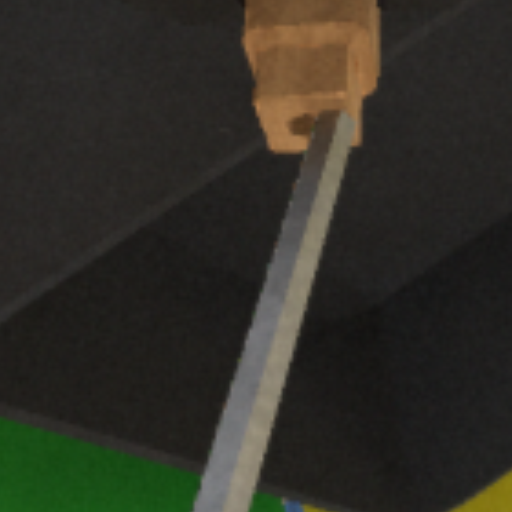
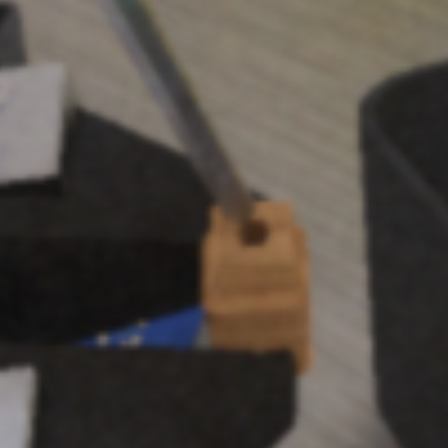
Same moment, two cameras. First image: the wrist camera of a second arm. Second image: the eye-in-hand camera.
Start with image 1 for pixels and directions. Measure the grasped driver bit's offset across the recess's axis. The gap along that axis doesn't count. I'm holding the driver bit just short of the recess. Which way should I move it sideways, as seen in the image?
Left.
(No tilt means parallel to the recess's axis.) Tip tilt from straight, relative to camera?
8° away from the camera.
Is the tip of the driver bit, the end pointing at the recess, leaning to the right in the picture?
Yes
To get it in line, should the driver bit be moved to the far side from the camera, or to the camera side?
To the far side from the camera, 1.8 mm.
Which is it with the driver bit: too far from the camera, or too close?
Too close to the camera, 1.8 mm.
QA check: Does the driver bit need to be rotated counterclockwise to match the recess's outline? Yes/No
Yes
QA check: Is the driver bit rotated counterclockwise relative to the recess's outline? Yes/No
No
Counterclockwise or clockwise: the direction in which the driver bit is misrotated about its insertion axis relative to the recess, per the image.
clockwise
